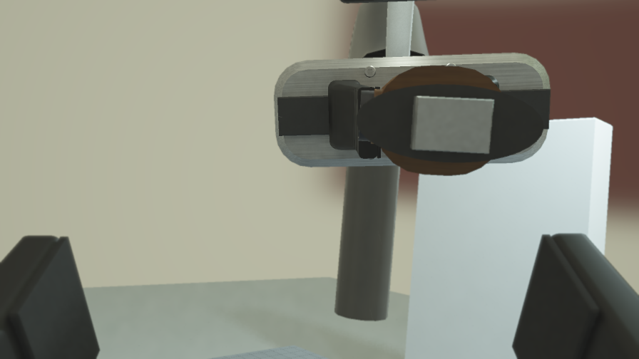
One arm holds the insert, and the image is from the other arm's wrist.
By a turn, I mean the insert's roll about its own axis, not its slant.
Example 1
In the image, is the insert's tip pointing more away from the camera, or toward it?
toward
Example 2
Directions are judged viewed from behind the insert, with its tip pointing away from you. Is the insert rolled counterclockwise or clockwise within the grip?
counterclockwise
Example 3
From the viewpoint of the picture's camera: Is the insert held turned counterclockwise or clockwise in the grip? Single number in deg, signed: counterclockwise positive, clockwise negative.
-4
